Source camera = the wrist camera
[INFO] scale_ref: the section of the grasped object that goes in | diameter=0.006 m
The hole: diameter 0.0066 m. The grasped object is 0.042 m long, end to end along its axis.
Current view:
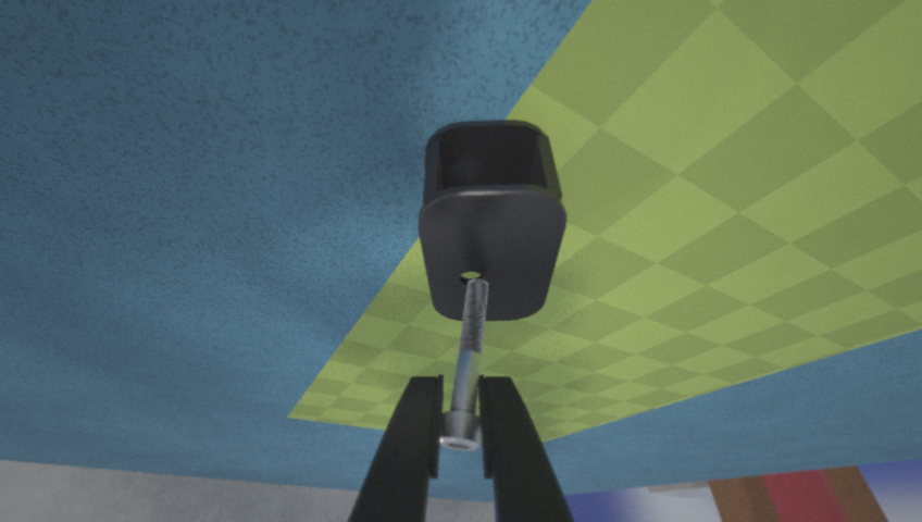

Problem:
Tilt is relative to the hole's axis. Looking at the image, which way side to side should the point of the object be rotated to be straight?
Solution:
Left
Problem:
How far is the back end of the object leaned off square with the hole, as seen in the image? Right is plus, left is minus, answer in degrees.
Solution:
-7°
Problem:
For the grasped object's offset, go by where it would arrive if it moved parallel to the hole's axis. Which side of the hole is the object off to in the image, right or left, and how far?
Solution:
Right, 2 mm
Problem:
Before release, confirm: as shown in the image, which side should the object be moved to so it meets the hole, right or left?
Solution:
Left
